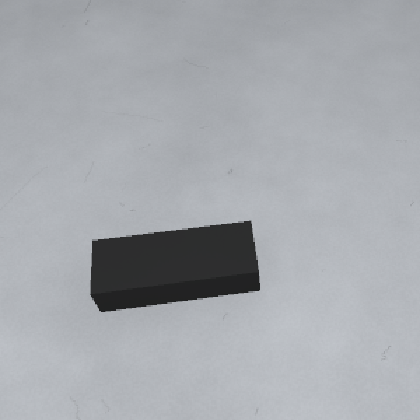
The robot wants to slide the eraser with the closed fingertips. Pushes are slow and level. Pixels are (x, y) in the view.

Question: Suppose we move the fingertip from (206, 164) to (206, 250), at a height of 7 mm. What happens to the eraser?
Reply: It slides, and turns clockwise by about 25° (seen from above).

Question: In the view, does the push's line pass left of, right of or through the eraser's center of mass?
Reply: Right of it

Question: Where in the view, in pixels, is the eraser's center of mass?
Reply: (177, 265)
